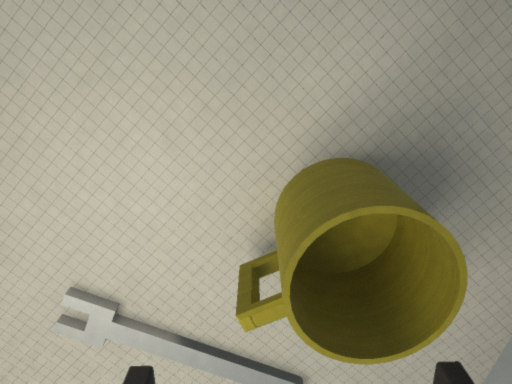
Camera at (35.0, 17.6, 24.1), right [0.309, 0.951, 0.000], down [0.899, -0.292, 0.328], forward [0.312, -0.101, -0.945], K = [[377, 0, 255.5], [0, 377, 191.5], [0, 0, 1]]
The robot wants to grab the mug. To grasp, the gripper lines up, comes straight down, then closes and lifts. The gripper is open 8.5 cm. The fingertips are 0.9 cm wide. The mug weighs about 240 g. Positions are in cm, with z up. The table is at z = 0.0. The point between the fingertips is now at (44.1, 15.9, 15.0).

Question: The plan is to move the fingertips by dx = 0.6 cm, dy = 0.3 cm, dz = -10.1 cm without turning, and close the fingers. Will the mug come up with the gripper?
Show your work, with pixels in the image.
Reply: Open fingertips: (210, 243) and (361, 241)
Their height above the table: 4.9 cm
Way in: clear.
The fingers overlap it by 3.7 cm from their tips.
Width at the pads: 0.4 cm
Once gripped, the pads press on it head-on.
Weight: about 240 g
Center of mass: (340, 246), 3.7 cm horizontally from the middle of where it's gripped
The pads can hold that.
Answer: Yes
